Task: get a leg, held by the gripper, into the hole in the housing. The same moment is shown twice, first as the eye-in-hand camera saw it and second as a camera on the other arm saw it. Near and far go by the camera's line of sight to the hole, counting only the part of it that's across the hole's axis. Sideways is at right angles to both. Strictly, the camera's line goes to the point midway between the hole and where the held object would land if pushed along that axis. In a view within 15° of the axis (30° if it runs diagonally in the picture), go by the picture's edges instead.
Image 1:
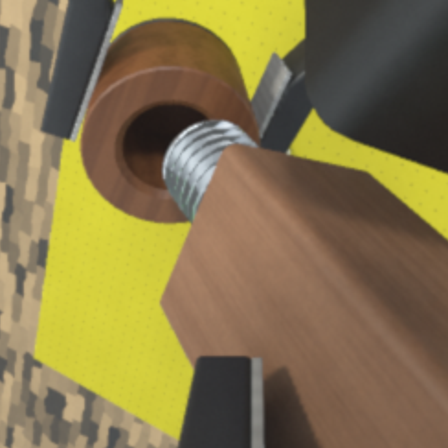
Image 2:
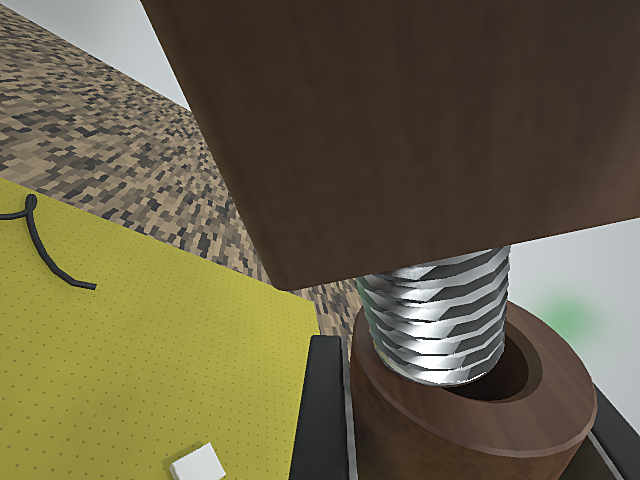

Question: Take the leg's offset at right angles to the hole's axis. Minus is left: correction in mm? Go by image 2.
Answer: 3.5 mm

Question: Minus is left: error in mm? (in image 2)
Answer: -3.5 mm

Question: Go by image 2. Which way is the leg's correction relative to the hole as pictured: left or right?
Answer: Right

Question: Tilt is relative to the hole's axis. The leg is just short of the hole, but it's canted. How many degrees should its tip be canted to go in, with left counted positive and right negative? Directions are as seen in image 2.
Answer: +11°

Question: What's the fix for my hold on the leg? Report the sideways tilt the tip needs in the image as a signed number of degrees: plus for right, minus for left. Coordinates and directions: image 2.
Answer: -11°

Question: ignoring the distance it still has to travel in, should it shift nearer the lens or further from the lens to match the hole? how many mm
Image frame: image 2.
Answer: further from the lens, 4.3 mm

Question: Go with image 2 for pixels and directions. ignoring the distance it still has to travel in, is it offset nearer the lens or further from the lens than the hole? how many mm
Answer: nearer the lens, 4.3 mm

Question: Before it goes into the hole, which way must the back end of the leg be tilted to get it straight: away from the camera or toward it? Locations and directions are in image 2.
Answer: The back end must be tilted 14° away from the camera.
